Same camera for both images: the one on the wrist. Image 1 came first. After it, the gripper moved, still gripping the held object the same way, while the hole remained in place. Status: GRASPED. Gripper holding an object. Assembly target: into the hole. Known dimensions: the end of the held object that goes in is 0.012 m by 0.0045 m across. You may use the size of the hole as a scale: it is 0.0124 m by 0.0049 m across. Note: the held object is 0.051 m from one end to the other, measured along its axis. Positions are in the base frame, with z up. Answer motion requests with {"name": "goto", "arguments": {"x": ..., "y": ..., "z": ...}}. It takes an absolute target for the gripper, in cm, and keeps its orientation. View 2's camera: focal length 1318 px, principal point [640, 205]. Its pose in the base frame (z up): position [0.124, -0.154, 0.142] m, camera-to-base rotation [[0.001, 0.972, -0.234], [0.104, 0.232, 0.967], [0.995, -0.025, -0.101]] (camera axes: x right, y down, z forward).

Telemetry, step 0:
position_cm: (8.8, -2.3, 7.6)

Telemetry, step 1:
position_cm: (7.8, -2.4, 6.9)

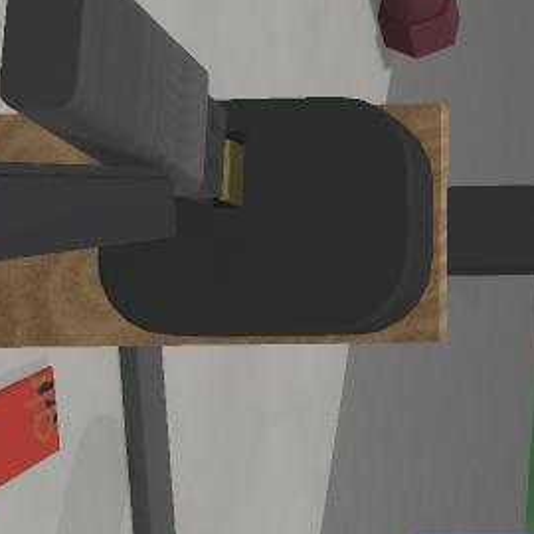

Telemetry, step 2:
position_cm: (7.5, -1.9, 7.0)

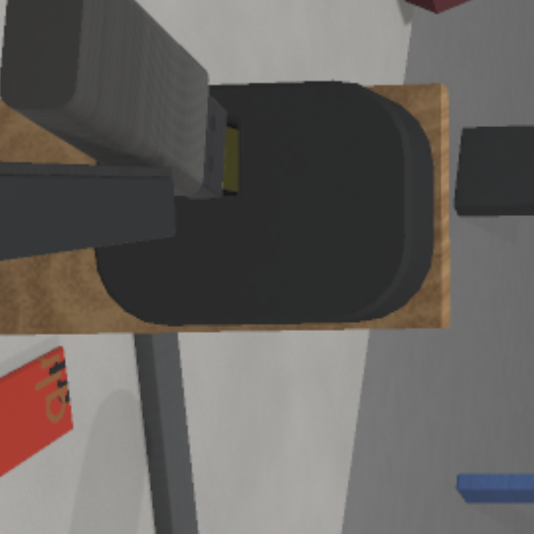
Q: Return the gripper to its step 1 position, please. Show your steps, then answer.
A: Now at (7.5, -1.9, 7.0)
Move by (0.3, -0.5, -0.1)
x: 7.5 + 0.3 = 7.8
y: -1.9 - 0.5 = -2.4
z: 7.0 - 0.1 = 6.9
Answer: {"name": "goto", "arguments": {"x": 7.8, "y": -2.4, "z": 6.9}}
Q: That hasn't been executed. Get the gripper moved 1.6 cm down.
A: {"name": "goto", "arguments": {"x": 7.5, "y": -1.9, "z": 5.4}}
